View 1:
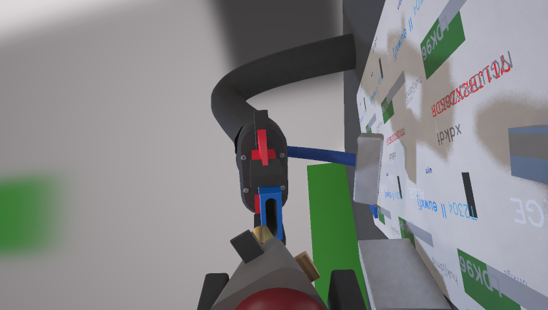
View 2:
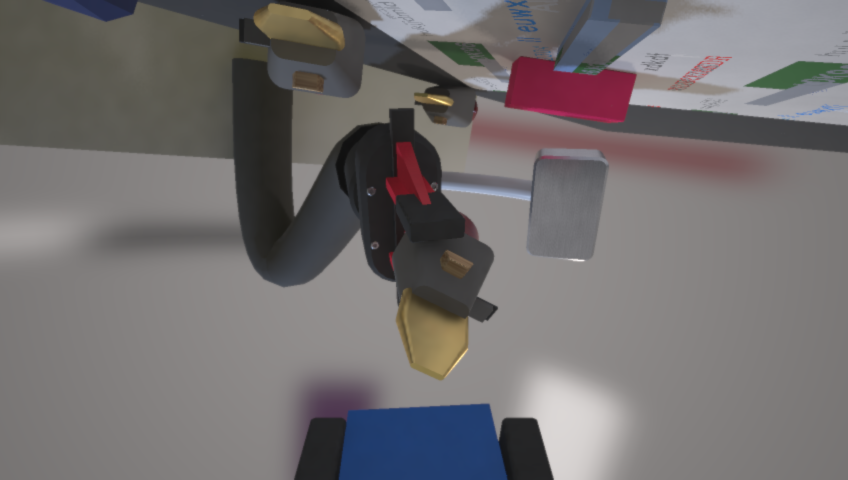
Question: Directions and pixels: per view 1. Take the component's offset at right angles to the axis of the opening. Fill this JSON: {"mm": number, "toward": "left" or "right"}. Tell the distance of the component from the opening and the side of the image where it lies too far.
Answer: {"mm": 2.9, "toward": "left"}

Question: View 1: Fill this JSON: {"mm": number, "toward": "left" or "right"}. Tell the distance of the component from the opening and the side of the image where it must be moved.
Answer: {"mm": 2.9, "toward": "right"}

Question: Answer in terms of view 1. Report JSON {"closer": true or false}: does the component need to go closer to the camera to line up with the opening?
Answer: {"closer": false}

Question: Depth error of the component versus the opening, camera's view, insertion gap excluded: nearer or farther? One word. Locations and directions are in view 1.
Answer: nearer

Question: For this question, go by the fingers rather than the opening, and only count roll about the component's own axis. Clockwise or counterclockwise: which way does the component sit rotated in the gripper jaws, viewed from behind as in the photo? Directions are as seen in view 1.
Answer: Counterclockwise

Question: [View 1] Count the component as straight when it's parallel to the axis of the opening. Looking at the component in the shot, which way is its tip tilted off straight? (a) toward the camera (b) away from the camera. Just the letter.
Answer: b

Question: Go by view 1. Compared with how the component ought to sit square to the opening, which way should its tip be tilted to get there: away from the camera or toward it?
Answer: Toward it

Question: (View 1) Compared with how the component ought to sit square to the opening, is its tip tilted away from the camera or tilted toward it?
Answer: Away from the camera

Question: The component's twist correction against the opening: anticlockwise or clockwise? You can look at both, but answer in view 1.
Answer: The twist correction is clockwise.

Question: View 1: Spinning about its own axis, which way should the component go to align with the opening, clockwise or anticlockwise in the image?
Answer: It should go clockwise.

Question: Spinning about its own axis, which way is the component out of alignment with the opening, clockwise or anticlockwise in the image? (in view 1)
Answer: It's out anticlockwise.
